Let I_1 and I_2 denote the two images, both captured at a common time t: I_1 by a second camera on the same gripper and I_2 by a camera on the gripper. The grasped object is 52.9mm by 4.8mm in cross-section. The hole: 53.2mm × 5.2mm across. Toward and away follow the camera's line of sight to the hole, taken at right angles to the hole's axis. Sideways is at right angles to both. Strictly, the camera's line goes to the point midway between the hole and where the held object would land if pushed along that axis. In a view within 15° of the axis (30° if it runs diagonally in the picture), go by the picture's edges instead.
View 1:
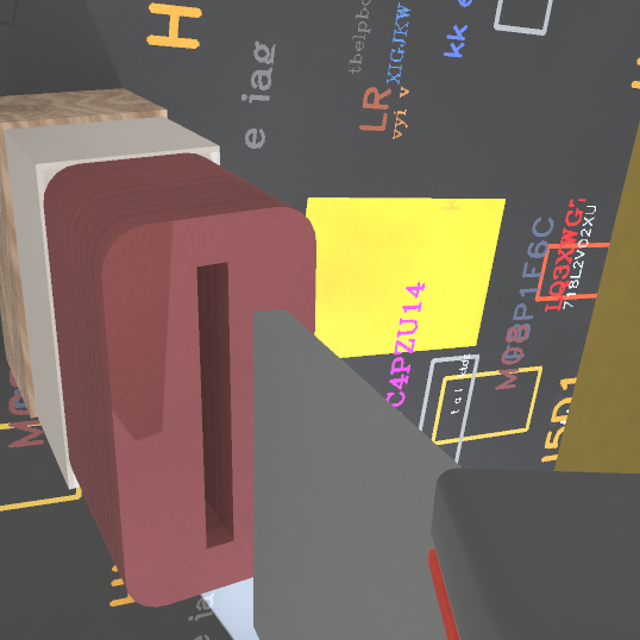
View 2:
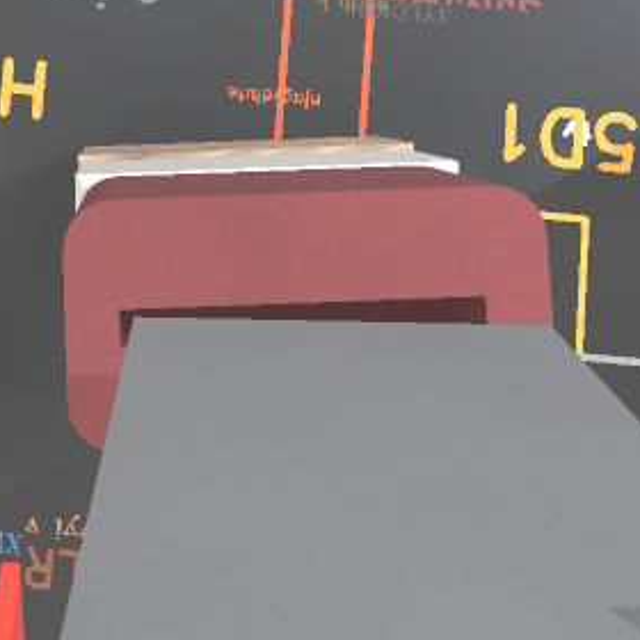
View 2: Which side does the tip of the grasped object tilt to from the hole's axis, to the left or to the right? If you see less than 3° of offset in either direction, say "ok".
right
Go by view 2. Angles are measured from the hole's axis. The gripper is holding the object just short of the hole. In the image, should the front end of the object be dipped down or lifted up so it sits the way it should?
down
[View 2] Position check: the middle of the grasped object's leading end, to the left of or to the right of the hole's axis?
right
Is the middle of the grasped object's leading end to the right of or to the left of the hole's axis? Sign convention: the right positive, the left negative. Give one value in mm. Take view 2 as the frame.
1.9
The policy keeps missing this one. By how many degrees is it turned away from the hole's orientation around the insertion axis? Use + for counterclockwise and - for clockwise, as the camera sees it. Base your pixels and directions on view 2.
-2°
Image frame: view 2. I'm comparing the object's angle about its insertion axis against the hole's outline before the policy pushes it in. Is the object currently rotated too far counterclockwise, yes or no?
No.
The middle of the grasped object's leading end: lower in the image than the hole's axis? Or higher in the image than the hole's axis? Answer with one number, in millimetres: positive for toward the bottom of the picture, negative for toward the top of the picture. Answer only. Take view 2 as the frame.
-1.4
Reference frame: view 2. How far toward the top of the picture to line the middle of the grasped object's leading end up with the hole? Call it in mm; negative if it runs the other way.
-1.4
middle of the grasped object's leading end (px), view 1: (268, 475)
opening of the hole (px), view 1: (216, 414)
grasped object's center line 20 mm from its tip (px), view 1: (316, 548)
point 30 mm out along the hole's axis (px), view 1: (298, 513)
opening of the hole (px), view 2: (303, 321)
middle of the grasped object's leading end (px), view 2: (339, 339)
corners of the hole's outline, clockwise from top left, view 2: (118, 309), (485, 296), (488, 332), (120, 346)
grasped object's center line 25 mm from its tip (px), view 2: (366, 423)
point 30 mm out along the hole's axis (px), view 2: (343, 377)
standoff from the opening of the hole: 17.3 mm
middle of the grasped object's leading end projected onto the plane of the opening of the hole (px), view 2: (316, 311)
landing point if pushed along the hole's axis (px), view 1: (224, 422)
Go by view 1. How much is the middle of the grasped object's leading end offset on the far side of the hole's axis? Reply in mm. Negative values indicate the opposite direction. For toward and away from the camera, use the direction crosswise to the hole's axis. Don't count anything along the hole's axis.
2.4
